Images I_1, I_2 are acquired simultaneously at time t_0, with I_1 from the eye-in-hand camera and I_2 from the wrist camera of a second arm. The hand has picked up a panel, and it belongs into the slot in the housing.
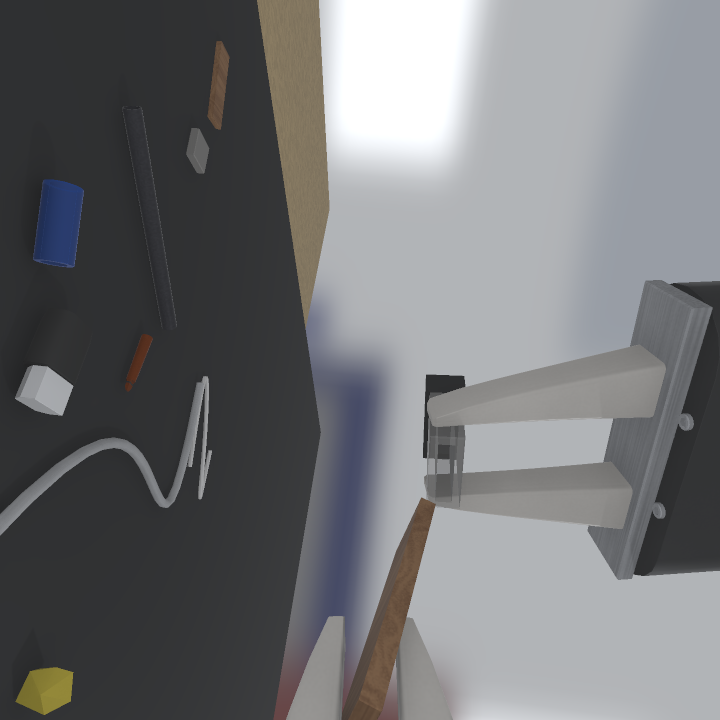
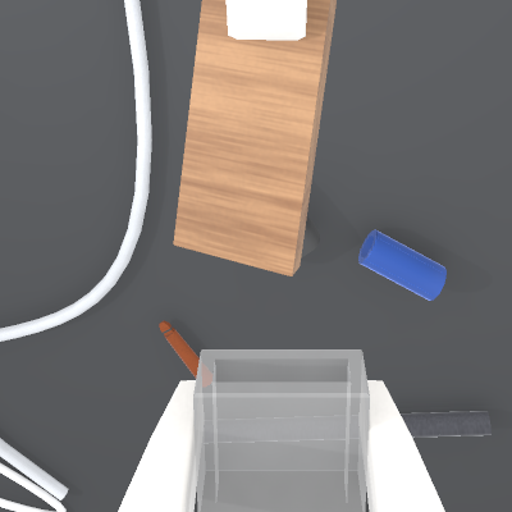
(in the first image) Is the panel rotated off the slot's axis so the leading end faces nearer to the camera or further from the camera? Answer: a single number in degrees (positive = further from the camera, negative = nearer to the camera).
8

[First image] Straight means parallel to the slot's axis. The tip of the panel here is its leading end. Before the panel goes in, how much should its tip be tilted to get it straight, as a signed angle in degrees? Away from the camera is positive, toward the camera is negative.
-8°

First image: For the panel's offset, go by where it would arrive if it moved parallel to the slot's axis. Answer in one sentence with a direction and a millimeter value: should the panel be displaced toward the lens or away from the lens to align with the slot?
It should be displaced 7.4 mm toward the lens.

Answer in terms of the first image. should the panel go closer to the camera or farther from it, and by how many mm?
closer to the camera, 7.4 mm

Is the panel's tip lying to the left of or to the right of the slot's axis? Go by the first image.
left

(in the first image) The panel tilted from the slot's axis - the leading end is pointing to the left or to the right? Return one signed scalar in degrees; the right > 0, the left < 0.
9

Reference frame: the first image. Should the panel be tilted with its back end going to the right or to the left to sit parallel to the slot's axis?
right

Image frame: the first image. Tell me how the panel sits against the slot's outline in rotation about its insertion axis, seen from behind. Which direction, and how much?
Clockwise, 19 degrees

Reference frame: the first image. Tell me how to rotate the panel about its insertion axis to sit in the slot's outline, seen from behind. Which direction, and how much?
Counterclockwise, 19 degrees

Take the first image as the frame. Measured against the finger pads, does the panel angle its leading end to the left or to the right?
right

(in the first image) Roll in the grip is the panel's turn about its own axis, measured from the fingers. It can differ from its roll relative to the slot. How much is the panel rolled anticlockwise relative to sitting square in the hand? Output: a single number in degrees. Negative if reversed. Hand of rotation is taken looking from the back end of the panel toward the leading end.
-19
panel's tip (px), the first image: (415,528)
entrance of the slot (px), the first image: (445,474)
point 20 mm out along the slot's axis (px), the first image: (446,521)
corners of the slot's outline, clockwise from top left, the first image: (438,444), (455,445), (451,502), (435,501)
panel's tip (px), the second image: (235,256)
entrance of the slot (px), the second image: (281,370)
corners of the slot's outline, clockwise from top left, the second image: (215,359), (348,359), (351,382), (212,382)
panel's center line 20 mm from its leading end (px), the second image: (250,140)
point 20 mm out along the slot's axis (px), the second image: (281,261)
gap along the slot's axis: 15.5 mm
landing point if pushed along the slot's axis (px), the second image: (237,335)
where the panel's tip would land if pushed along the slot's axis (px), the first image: (416,492)

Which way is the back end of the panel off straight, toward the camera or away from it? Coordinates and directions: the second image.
Away from the camera, by 9°.
